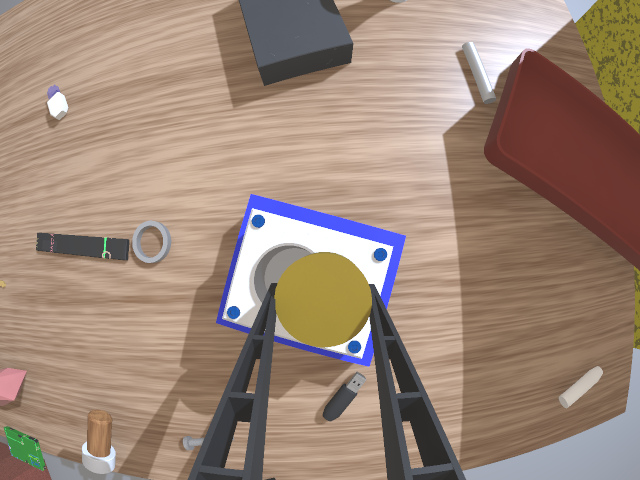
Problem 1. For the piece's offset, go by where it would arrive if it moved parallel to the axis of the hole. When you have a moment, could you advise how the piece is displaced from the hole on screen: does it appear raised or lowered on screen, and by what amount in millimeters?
Lowered, 1.4 mm
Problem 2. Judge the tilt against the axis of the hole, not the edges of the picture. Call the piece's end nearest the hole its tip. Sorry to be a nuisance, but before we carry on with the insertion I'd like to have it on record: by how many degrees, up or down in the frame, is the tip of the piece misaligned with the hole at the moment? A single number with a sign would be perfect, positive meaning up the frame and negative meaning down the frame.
+8°
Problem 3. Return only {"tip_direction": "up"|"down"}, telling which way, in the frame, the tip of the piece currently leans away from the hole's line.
{"tip_direction": "up"}
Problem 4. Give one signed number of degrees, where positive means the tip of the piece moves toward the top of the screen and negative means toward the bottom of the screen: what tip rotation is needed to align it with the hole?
-8
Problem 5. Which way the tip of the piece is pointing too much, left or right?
It points too much to the right.
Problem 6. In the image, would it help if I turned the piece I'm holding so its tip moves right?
No
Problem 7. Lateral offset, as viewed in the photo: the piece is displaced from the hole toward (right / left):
Right
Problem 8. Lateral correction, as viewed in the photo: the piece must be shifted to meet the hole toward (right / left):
Left
